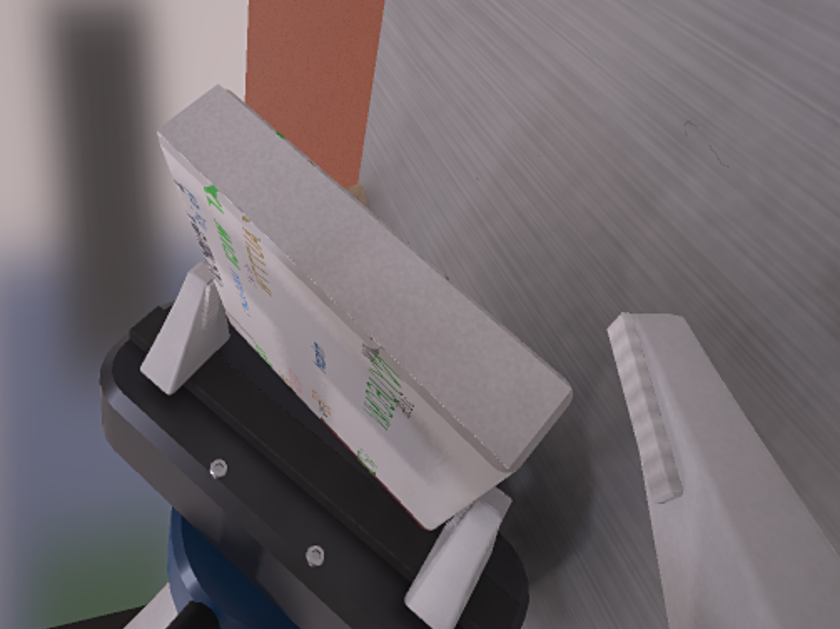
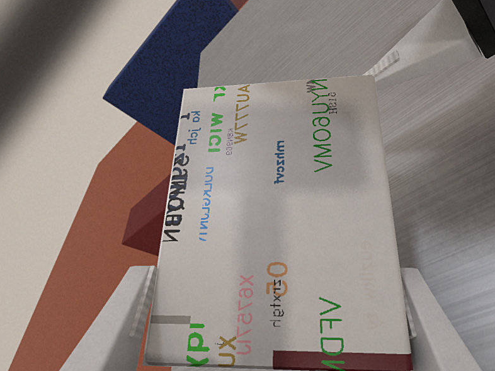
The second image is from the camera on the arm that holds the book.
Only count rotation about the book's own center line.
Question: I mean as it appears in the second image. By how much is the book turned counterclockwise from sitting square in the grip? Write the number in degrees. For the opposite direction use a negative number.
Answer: 8
